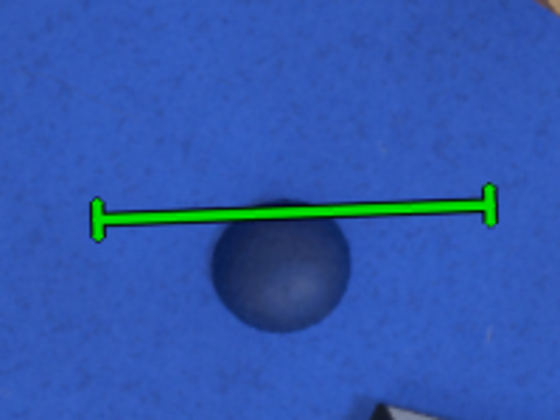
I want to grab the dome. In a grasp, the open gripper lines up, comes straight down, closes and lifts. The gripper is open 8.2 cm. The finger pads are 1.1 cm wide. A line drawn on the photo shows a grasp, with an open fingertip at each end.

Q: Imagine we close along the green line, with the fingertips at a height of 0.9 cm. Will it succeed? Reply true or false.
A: false
